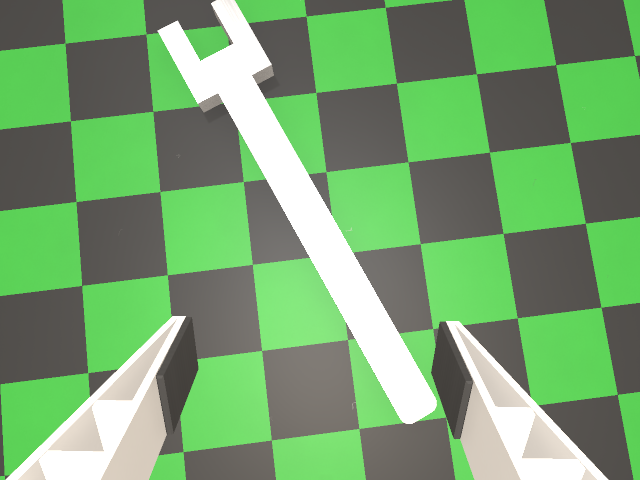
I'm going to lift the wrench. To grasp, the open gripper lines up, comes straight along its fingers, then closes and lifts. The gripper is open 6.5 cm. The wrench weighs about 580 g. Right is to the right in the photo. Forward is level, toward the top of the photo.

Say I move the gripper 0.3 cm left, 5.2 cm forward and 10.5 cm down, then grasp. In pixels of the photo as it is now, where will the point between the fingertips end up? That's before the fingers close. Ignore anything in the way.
(310, 215)

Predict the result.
It slips out of the fingers as they lift.
